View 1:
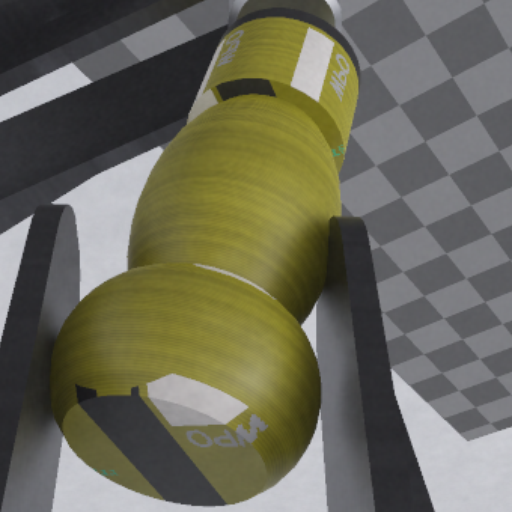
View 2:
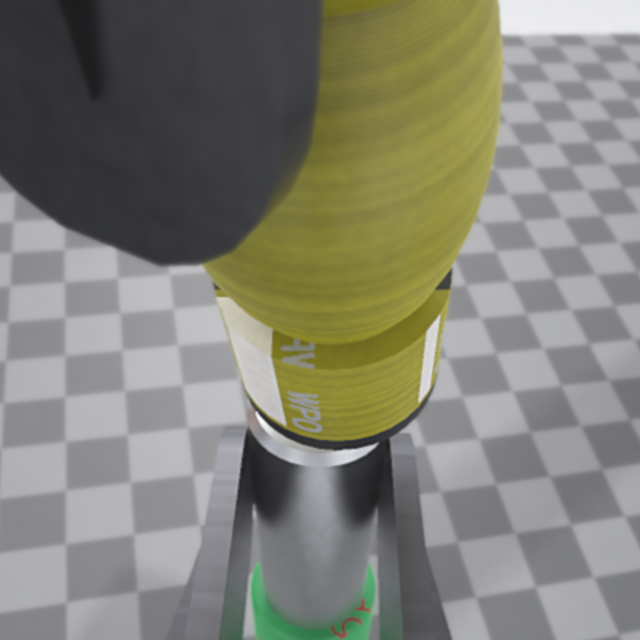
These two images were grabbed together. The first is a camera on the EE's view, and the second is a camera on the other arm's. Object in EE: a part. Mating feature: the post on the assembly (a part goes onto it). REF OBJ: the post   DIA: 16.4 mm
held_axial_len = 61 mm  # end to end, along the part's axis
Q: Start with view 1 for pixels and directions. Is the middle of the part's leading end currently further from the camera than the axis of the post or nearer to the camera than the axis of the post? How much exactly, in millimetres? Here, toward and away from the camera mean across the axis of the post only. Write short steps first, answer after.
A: View 1: leading end at (287,72), post at (285,29)
View 2: leading end at (339,362), post at (319,402)
Let g be the gap along the axis, d the offset away from view 1's camera, and s the offset to the right in view 1
s ≈ -0.1 mm
In view 1 it looks 5.8 mm out along the axis: 0.54 g + 0.84 d = 5.8
In view 2 it looks 4.3 mm out along the axis: 0.66 g - 0.23 d + 0.72 s = 4.3
Solving: g = 7.4 mm, d = 2.2 mm
Answer: further, 2.2 mm
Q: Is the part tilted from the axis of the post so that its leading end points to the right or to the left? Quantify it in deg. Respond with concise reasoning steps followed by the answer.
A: Leading end at (287,72)
50 mm back along its center line: (194,361)
If it were straight, that would be at (307,367)
The difference has a component of 112.9 px to the left
At about 9.82 px/mm, that's 112.9 / 9.82 = 11.5 mm
Its rear end leans asin(11.5 / 50) = 13° that way, so its leading end points to the right
Answer: right, 13 degrees
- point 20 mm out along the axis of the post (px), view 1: (291,117)
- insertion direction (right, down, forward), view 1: [-0.03, -0.75, 0.66]
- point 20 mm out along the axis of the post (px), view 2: (323,258)
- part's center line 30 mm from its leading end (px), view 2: (323,130)
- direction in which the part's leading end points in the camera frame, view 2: [0.00, 0.39, 0.92]
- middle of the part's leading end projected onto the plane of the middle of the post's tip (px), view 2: (336,408)
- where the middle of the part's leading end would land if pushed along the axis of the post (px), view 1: (285,42)
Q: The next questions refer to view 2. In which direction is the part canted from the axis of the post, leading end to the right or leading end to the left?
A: right
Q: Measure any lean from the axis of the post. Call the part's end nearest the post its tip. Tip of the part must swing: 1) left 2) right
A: 1
